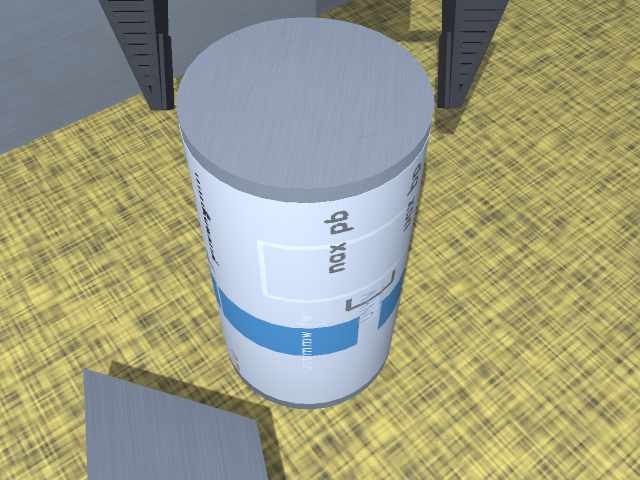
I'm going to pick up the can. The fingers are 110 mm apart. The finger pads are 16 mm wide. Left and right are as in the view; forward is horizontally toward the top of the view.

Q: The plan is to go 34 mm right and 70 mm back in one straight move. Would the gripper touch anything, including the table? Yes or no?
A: Yes
